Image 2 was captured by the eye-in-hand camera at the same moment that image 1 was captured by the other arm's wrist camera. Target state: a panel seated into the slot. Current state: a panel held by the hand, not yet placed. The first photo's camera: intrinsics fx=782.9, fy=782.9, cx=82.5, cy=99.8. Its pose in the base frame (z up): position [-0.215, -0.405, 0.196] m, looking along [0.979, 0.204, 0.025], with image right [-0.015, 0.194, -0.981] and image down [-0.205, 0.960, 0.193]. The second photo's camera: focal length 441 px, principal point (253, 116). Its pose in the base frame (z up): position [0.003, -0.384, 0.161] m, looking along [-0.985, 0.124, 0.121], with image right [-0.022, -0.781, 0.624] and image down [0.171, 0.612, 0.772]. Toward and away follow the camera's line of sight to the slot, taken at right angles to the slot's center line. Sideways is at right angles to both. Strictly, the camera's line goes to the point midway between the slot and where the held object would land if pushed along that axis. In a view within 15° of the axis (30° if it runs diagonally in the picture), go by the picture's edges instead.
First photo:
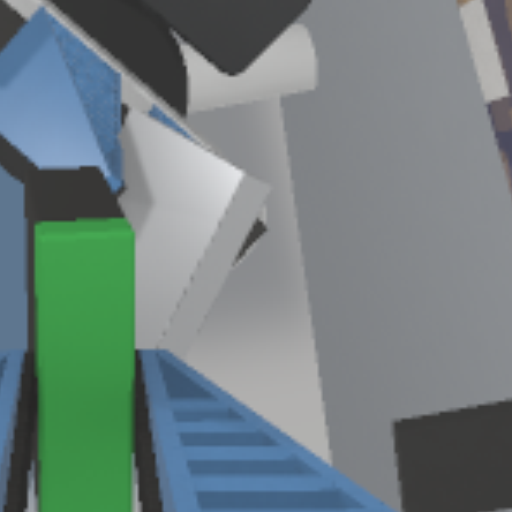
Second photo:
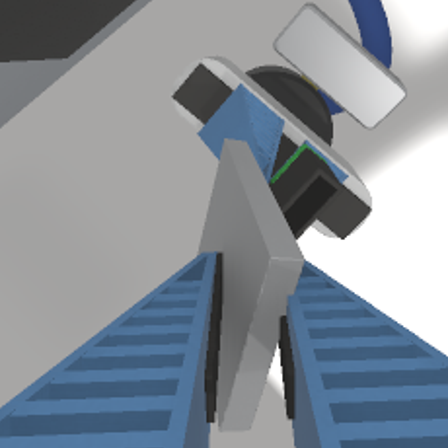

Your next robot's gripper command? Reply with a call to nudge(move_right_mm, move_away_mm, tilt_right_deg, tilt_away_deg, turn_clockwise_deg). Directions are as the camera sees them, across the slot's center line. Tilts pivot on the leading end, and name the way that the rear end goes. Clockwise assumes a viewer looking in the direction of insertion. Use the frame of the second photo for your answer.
nudge(16.3, 15.2, -8, -7, 28)
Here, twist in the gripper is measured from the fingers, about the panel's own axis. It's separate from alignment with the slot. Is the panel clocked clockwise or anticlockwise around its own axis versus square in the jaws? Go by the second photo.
clockwise
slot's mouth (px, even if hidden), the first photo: (64, 311)
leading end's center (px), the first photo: (204, 287)
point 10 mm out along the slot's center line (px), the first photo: (57, 280)
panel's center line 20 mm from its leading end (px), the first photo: (153, 238)
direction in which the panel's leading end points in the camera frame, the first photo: [0.31, 0.20, -0.93]
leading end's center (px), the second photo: (219, 203)
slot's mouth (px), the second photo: (284, 230)
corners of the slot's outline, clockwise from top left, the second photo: (319, 175), (337, 190), (250, 282), (232, 269)
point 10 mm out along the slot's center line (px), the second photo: (289, 249)
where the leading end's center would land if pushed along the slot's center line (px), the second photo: (220, 190)
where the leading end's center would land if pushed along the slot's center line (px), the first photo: (221, 313)
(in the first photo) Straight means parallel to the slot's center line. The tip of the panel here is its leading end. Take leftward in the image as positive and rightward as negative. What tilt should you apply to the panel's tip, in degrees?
10°
